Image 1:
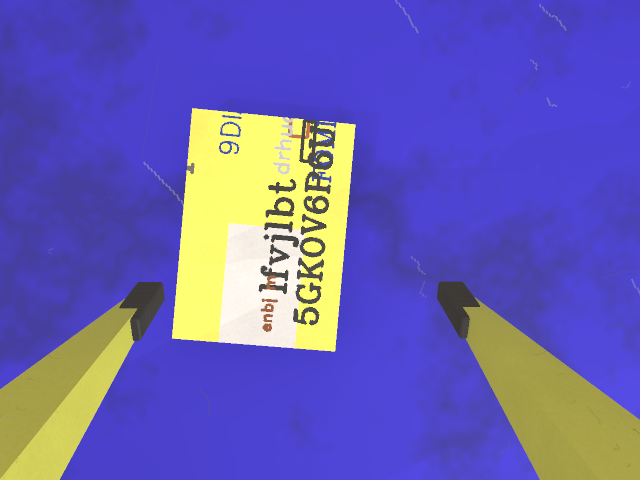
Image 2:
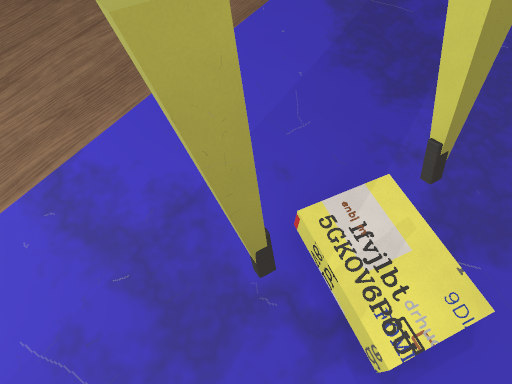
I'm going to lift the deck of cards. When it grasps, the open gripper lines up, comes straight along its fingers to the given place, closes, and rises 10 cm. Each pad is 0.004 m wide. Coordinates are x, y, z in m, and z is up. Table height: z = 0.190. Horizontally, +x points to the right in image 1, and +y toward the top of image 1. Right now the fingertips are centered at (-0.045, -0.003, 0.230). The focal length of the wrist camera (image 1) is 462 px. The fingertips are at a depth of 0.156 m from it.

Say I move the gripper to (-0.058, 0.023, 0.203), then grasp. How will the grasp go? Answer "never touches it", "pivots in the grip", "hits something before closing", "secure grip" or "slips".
secure grip
